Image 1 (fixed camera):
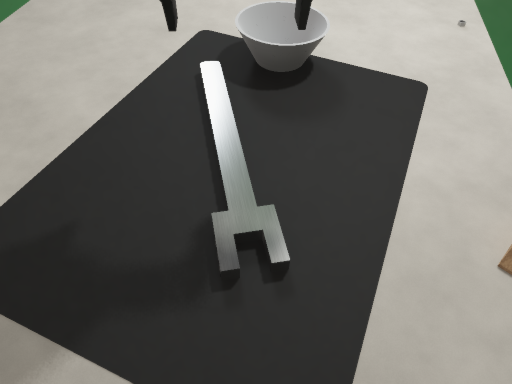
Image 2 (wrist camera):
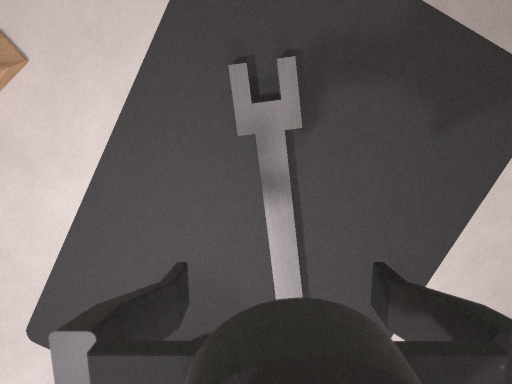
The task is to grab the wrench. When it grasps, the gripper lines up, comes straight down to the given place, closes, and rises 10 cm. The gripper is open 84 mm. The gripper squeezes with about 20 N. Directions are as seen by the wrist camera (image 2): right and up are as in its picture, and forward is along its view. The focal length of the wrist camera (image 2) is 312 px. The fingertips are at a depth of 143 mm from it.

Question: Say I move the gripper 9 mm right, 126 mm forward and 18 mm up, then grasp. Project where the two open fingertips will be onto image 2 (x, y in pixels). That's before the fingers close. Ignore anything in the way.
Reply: [230, 219] and [328, 219]

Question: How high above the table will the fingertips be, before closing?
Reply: 8 mm

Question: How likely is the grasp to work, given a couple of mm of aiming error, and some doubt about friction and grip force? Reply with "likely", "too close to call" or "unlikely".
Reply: likely
